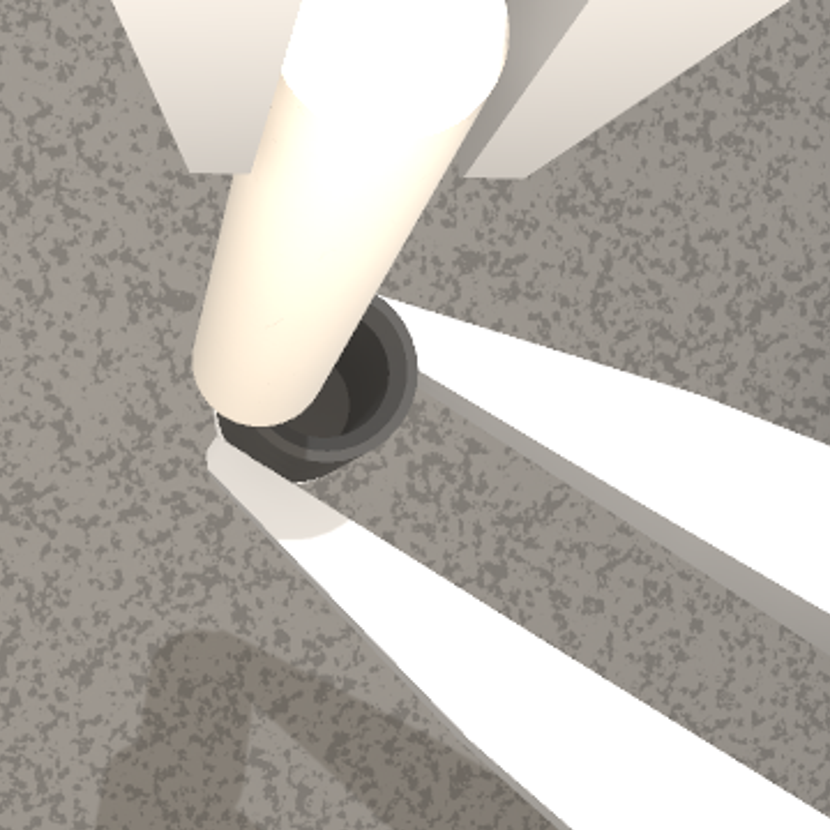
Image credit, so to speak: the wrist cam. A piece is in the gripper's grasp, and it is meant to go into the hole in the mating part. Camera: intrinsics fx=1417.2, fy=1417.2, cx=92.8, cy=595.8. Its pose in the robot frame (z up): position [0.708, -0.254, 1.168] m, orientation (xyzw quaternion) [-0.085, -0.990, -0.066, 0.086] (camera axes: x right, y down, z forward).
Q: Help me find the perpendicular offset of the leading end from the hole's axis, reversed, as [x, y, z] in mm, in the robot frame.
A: [-9.6, 1.3, 1.9]

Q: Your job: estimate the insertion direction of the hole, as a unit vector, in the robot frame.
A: [-0.17, 0.15, -0.97]

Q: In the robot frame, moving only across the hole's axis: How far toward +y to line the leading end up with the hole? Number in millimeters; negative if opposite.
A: 1.3

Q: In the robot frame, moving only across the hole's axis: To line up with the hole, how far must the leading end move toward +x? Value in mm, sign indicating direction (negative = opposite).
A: -9.6

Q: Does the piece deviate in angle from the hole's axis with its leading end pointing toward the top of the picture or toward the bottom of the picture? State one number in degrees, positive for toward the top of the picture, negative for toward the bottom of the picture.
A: -8

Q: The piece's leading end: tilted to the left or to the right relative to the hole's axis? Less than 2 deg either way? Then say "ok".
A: ok

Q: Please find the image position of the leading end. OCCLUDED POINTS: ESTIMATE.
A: (257, 365)

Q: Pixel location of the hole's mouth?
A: (326, 371)

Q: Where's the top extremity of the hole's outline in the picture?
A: (326, 306)

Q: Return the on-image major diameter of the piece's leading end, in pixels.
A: 101 px

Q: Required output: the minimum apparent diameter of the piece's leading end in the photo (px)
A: 97 px

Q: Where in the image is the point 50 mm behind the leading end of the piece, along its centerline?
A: (319, 208)

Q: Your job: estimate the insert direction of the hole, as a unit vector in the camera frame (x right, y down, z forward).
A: [0.01, 0.00, 1.00]

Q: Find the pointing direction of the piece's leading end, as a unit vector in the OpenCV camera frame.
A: [0.00, 0.13, 0.99]

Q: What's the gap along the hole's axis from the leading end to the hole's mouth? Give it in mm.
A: Can't tell exactly when looking along the axis: roughly 0 to 11 mm. A look from the side would help.

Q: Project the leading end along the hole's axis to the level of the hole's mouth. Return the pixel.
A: (252, 373)
